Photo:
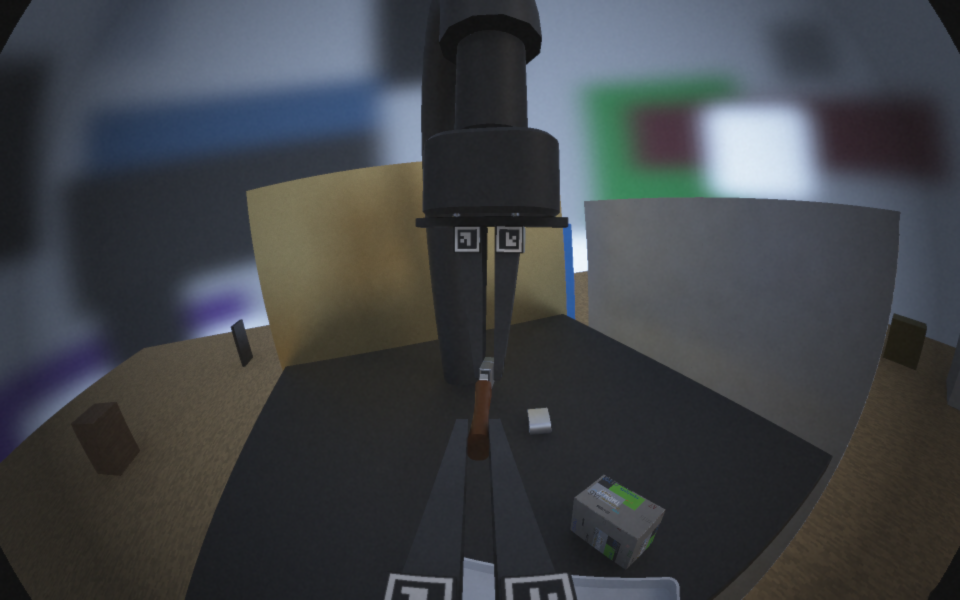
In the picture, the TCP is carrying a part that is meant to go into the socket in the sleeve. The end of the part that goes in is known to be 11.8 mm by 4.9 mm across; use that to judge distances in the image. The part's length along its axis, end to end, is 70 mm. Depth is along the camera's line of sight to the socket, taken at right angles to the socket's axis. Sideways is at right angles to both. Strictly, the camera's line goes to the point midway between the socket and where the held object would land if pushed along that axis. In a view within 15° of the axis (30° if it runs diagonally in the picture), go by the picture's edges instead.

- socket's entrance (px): (485, 379)
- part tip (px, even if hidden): (484, 382)
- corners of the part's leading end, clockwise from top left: (480, 374), (488, 374), (487, 390), (480, 390)
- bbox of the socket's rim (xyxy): [481, 370, 489, 388]
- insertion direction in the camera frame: [0.18, -0.17, 0.97]
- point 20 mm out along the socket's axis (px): (479, 393)
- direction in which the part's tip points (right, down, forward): [0.05, -0.18, 0.98]
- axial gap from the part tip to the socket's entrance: 4.4 mm
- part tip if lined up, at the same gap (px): (484, 382)
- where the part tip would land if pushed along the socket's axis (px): (485, 379)

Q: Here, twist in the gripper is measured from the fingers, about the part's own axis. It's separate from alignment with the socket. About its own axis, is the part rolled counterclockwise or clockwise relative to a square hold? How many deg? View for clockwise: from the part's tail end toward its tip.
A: 0°

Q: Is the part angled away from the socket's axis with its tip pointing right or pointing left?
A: left

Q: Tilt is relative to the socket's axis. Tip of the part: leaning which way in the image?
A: Left
